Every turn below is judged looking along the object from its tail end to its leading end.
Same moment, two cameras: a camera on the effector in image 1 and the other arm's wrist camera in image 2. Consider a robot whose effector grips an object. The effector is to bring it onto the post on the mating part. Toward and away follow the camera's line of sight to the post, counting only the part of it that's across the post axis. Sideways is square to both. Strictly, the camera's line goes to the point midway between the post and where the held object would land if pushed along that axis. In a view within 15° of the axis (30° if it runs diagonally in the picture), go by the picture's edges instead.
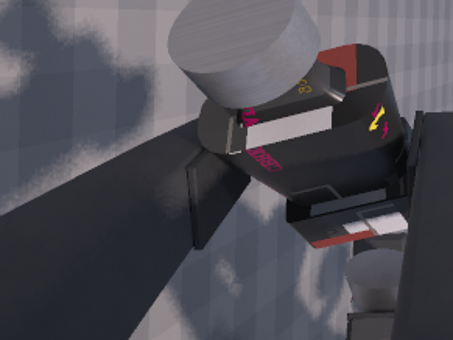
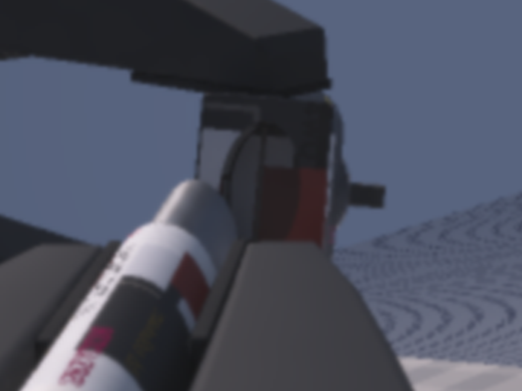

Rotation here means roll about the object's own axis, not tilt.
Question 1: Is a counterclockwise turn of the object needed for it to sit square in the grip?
No

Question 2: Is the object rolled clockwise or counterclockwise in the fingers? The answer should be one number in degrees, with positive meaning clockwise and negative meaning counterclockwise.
-5
